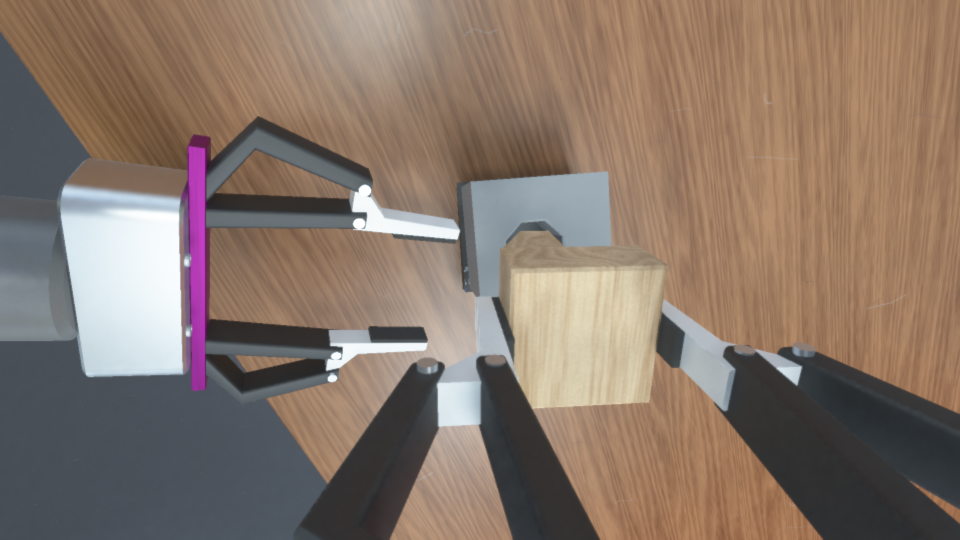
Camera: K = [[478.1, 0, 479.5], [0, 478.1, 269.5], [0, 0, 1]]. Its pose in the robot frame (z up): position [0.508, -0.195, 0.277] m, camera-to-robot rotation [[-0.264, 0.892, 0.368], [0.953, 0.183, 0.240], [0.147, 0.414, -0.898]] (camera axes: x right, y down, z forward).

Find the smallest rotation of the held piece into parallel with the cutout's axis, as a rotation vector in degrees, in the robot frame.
[1, -11, -1]
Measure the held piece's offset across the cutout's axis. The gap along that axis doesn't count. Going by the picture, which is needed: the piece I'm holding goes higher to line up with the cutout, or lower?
higher
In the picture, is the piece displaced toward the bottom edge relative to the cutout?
Yes
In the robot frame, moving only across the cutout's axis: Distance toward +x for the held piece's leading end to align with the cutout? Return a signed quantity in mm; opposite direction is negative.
-4.7
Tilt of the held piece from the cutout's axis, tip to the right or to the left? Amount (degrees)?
1° right
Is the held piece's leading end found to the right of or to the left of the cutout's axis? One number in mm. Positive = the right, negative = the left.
-10.4
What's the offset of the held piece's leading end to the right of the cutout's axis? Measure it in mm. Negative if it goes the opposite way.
-10.4
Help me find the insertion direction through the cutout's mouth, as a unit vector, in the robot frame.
[0.29, 0.09, -0.95]
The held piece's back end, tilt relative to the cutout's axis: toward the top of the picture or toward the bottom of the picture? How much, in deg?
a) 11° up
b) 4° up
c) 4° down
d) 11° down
d
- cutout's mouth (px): [535, 250]
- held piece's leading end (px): [532, 263]
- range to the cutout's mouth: 24.3 cm
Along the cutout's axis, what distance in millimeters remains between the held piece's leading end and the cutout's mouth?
Can't tell exactly when looking along the axis: roughly 34 to 59 mm. A side view would settle it.
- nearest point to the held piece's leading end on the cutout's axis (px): [556, 257]
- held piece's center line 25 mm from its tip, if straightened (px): [548, 271]
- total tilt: 11°
